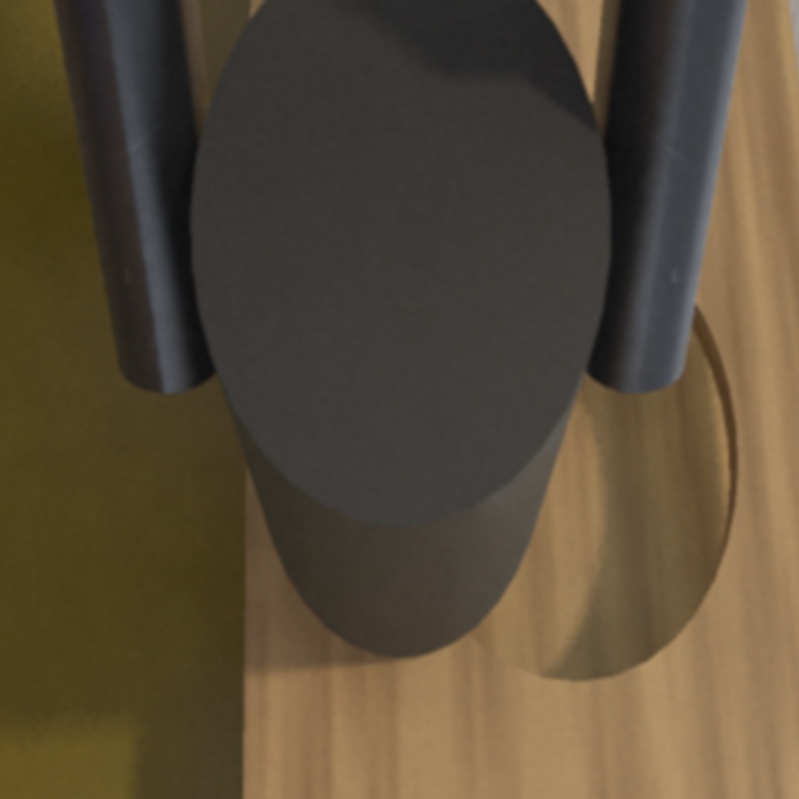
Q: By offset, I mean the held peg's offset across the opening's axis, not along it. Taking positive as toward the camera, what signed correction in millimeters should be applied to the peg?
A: -2.9 mm

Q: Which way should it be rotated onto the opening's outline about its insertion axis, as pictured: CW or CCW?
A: CCW

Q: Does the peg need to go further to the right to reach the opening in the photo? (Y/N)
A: Y

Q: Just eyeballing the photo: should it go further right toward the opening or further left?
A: It should go further right.

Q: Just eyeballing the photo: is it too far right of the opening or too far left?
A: It's too far left.

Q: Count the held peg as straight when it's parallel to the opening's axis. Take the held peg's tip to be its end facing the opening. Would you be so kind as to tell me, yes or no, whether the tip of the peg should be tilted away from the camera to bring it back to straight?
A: No
